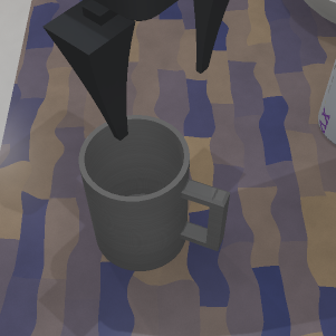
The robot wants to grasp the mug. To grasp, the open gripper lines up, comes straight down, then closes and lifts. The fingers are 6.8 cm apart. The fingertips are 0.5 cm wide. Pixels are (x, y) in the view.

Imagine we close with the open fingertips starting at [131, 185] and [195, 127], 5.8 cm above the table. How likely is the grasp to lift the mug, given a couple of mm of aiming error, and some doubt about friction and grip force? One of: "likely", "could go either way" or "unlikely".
likely
